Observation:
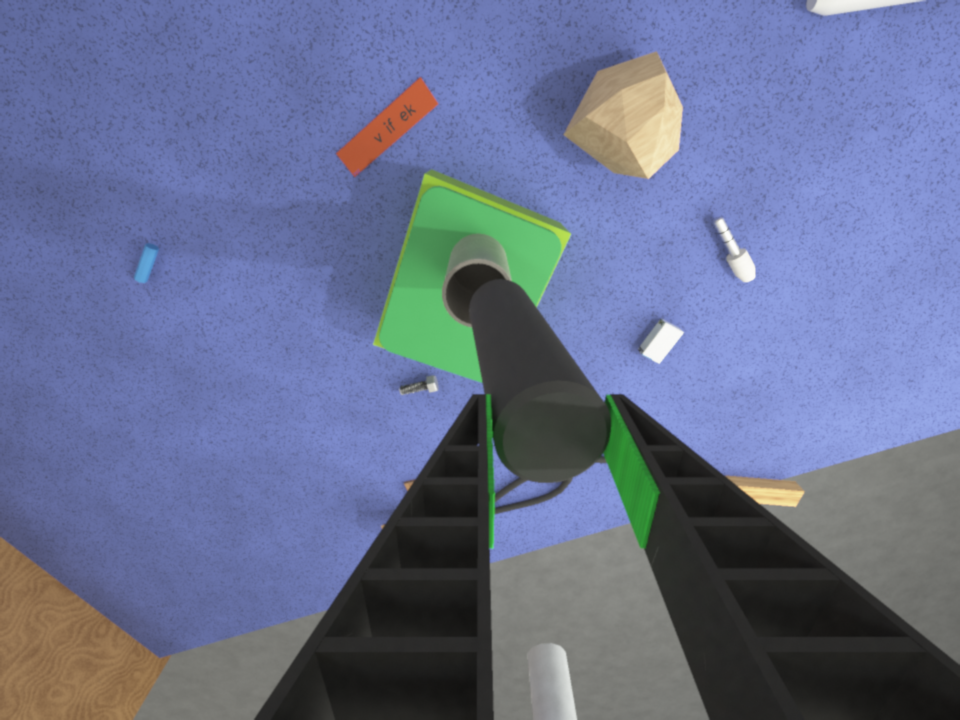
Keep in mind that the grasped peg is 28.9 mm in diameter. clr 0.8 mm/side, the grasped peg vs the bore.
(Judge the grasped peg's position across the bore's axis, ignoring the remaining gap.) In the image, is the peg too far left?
No
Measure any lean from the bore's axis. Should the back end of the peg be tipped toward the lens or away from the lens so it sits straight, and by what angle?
Away from the lens, 4°
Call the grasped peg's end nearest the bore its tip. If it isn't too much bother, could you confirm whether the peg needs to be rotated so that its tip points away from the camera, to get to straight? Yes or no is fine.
No
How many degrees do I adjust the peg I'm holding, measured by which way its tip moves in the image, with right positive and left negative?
5°
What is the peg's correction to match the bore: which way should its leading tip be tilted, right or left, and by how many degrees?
Right, 5 degrees
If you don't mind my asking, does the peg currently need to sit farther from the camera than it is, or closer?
closer
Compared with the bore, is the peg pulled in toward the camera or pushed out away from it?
Pushed out
